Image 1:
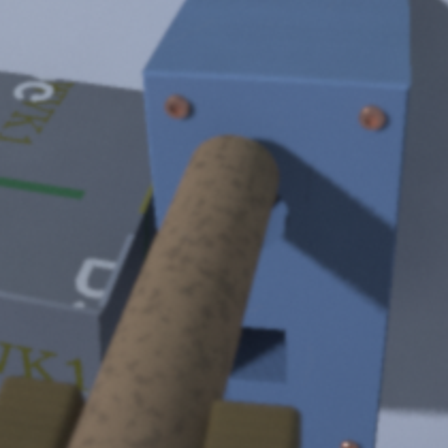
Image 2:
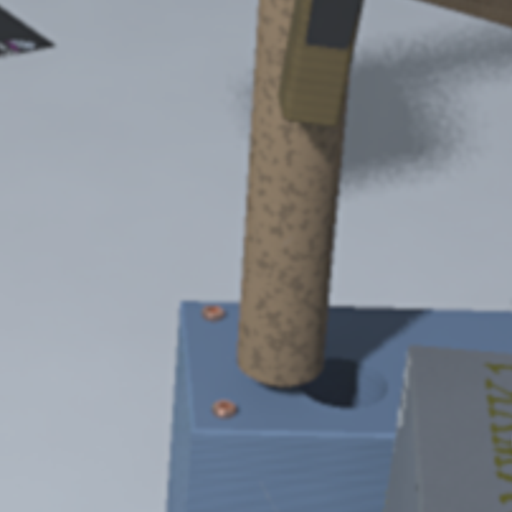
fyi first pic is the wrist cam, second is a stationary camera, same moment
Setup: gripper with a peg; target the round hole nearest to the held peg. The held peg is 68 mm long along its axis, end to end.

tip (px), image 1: [233, 175]
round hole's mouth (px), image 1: [242, 216]
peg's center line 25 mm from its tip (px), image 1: [199, 272]
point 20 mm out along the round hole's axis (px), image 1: [221, 293]
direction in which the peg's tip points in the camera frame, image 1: [0.10, -0.56, 0.83]
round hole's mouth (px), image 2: [342, 382]
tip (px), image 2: [280, 361]
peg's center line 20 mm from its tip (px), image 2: [288, 255]
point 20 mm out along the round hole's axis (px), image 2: [355, 279]
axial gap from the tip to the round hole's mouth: 4.2 mm
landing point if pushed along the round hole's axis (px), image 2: [277, 382]
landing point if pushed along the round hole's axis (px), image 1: [238, 161]
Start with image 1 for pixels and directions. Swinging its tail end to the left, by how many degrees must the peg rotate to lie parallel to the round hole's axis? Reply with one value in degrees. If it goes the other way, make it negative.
-1.2
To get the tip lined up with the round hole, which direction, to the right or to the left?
right
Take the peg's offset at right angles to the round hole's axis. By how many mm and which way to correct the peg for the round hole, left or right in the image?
3.3 mm right
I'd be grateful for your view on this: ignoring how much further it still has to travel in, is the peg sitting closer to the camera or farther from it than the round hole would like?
closer
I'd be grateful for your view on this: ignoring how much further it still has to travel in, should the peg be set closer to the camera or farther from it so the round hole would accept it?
farther
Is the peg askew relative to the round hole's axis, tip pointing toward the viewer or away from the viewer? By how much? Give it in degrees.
1.1° away
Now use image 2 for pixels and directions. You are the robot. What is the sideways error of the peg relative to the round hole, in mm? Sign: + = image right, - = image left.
-10.7 mm
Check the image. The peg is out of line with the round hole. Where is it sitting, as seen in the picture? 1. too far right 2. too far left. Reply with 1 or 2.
2
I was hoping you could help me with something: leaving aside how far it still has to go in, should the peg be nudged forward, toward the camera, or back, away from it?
back
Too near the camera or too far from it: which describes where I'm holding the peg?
Too near the camera.
